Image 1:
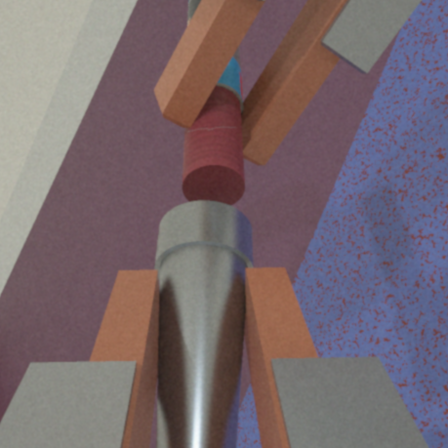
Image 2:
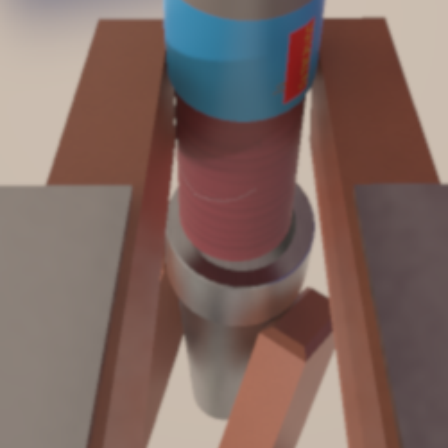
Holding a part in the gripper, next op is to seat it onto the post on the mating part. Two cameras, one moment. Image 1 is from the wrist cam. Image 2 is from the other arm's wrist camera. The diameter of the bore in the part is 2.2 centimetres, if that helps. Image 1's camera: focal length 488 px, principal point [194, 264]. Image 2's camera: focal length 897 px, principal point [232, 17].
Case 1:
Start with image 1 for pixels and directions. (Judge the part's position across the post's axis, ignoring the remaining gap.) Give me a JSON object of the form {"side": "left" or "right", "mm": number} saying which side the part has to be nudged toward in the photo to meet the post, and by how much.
{"side": "right", "mm": 2.5}

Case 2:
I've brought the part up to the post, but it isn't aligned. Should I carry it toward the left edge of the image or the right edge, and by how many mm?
The right edge, 2.5 mm

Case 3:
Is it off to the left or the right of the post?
left

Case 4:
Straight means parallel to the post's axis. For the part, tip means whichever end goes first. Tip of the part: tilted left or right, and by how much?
Right by 2°

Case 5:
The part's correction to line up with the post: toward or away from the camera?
Toward

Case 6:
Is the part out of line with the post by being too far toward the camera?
No

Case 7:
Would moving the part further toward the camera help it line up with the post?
Yes
